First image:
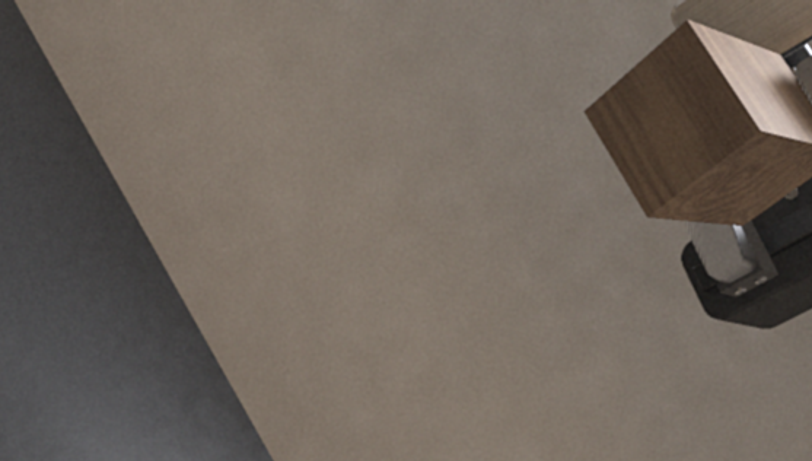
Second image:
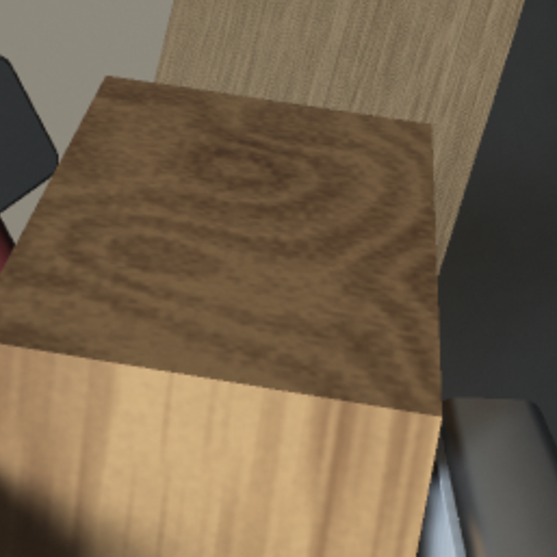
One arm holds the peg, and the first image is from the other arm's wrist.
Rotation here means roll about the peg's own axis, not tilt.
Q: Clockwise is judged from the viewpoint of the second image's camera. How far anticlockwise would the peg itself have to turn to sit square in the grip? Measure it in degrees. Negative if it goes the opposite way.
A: 4

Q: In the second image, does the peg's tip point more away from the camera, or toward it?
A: Away

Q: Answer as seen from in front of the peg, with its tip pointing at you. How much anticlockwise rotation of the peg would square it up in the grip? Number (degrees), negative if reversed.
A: -4

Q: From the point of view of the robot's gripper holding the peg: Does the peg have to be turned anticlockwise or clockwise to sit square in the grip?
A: Anticlockwise

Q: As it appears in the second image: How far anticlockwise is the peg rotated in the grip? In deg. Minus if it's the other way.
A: -4
